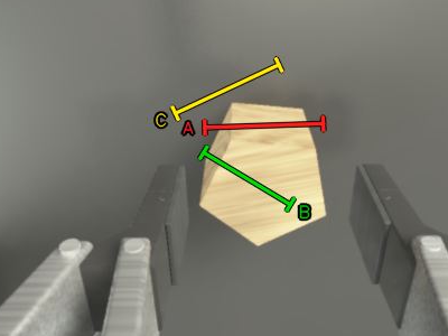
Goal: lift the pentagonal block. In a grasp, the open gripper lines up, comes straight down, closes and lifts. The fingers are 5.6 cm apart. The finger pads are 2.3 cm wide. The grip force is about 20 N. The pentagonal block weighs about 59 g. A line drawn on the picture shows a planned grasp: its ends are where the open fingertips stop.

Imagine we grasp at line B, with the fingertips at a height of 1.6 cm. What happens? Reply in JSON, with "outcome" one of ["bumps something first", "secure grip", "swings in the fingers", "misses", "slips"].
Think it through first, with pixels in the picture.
Open fingertips: (203, 152) and (290, 204)
Way in: clear.
The fingers overlap it by 2.7 cm from their tips.
Width at the pads: 5.2 cm
Once gripped, the pads press on it about 20° from head-on.
Weight: about 59 g
Center of mass: (263, 168), 1.3 cm horizontally from the middle of where it's gripped
The pads can hold that.
Answer: {"outcome": "secure grip"}
